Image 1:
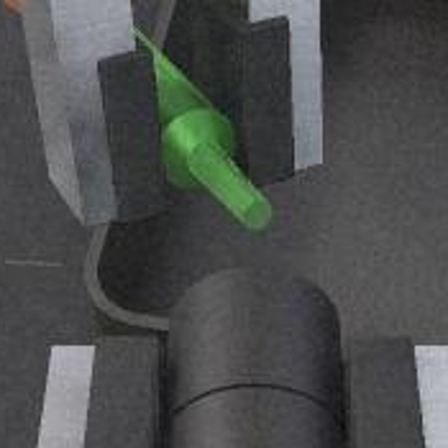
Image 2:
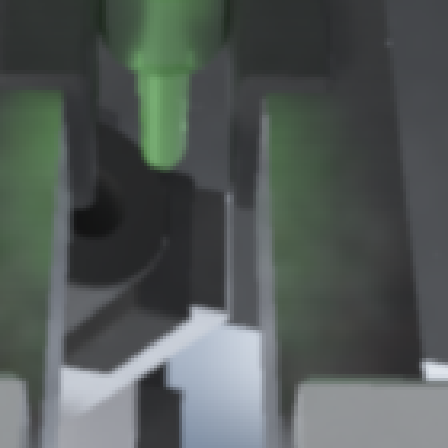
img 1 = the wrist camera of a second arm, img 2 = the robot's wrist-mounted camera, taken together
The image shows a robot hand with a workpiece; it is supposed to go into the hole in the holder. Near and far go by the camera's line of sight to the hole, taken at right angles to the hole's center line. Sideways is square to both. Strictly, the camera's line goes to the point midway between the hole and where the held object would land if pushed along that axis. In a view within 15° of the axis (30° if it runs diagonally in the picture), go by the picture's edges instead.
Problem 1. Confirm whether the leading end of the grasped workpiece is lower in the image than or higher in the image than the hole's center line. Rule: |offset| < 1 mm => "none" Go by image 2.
lower

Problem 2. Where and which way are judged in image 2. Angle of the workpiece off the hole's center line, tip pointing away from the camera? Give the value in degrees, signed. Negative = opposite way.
9

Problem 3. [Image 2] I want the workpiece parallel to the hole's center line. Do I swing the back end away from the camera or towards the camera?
away

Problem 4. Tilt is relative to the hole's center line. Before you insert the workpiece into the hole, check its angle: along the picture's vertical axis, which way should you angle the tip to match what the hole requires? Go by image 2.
Up

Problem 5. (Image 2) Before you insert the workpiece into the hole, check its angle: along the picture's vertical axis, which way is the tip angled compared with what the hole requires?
Down
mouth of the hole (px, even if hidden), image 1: (254, 327)
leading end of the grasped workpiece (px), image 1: (257, 215)
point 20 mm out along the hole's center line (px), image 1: (254, 219)
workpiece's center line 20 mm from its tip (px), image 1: (198, 151)
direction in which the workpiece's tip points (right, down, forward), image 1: [0.42, 0.56, -0.72]
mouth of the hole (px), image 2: (88, 200)
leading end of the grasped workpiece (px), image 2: (163, 150)
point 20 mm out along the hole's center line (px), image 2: (164, 132)
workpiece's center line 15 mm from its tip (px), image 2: (164, 61)
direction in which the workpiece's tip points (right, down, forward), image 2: [0.01, 0.66, 0.75]
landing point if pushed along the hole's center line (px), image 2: (91, 214)
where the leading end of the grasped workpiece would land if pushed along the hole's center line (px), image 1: (258, 318)
